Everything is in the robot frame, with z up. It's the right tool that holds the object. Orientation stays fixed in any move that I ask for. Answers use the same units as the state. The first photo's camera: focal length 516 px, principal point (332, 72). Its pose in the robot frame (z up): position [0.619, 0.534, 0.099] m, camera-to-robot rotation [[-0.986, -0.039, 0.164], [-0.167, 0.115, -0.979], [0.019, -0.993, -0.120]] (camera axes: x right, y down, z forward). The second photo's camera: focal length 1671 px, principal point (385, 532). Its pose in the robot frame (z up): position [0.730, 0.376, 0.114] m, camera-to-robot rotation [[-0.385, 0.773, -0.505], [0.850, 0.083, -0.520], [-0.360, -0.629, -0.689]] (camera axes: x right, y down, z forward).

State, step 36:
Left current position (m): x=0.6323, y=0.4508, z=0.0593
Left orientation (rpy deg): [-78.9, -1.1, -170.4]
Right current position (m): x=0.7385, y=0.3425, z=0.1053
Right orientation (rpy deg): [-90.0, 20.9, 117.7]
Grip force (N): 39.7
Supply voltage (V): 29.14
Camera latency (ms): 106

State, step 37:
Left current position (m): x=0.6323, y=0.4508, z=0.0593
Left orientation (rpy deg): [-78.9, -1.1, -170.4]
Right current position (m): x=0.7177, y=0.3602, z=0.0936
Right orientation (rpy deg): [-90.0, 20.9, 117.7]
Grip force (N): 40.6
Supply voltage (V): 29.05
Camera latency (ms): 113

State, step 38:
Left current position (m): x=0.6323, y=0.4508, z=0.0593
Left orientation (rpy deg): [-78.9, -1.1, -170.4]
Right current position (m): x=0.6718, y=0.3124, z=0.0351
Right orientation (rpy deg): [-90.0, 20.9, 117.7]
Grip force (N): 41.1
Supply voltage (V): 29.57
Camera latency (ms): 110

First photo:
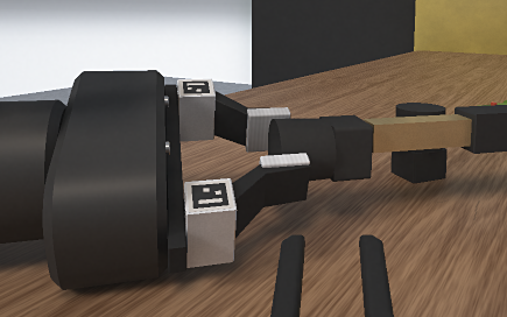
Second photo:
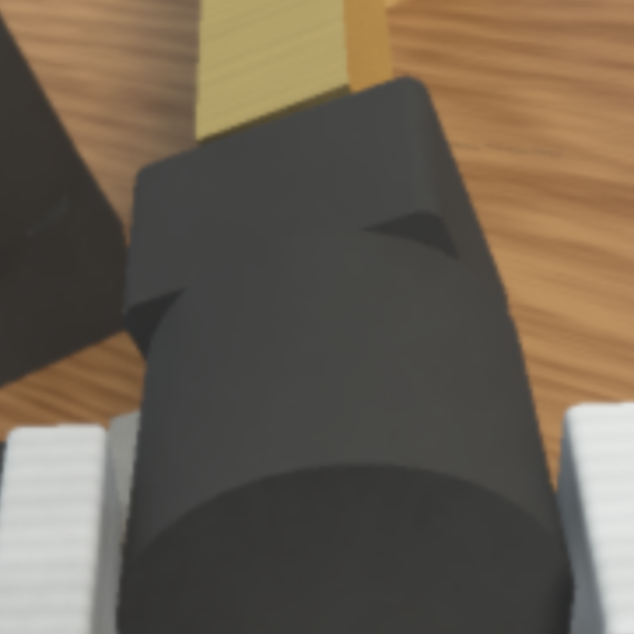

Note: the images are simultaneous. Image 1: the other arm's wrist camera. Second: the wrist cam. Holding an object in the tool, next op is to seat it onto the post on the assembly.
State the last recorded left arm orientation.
[-78.9, -1.1, -170.4]
